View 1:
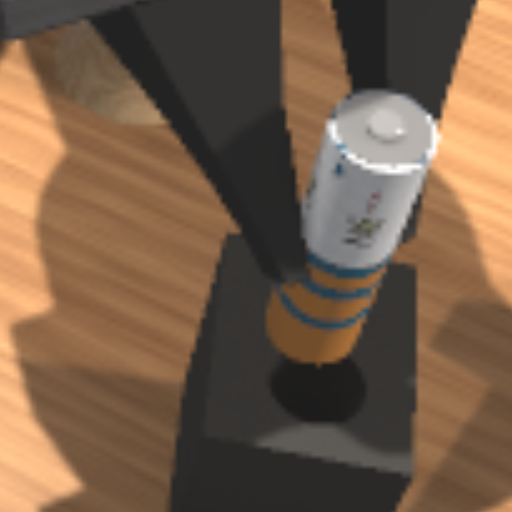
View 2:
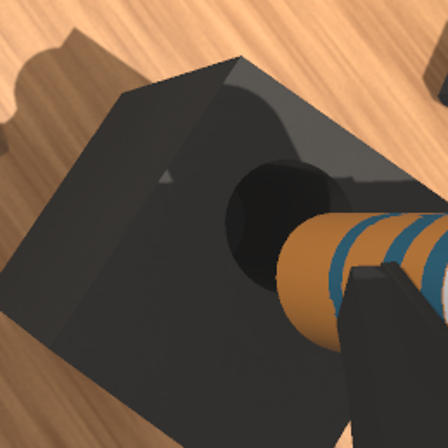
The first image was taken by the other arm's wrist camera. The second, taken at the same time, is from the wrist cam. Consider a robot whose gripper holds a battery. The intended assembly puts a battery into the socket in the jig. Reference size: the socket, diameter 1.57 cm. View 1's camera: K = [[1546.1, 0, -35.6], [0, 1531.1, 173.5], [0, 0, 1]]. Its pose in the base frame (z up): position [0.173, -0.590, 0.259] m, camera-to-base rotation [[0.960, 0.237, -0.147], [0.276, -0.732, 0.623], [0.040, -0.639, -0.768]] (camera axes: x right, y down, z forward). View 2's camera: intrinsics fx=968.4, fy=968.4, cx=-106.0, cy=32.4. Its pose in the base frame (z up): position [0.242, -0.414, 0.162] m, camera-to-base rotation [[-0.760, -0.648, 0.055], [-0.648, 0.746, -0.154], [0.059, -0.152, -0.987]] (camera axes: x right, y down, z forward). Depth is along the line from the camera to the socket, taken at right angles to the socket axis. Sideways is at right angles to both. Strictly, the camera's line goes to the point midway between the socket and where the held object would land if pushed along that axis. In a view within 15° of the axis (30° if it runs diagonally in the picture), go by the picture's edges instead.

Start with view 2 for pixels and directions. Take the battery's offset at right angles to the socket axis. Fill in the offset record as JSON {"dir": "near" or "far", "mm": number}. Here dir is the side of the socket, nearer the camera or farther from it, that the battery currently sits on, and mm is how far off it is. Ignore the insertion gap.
{"dir": "far", "mm": 1.1}
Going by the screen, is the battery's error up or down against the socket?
The error is down on the screen.
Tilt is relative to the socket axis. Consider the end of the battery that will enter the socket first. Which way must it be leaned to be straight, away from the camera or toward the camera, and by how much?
Away from the camera, 2°
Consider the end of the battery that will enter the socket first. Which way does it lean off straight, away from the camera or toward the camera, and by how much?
Toward the camera, 2°
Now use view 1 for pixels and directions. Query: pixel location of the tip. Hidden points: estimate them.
(310, 326)
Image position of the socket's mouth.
(317, 383)
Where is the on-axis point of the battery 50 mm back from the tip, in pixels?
(384, 128)
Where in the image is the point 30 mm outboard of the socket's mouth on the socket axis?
(361, 274)
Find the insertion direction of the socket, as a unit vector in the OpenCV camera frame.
[-0.04, 0.64, 0.77]
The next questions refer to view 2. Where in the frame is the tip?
(338, 281)
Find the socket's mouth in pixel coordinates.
(290, 227)
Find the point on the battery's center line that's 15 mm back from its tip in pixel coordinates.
(428, 292)
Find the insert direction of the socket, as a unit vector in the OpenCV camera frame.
[-0.06, 0.15, 0.99]
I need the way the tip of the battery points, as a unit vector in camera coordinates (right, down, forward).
[-0.10, 0.18, 0.98]
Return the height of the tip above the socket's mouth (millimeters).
9.6 mm
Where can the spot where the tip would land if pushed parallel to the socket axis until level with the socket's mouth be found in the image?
(296, 272)
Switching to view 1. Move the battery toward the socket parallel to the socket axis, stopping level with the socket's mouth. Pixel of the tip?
(297, 359)
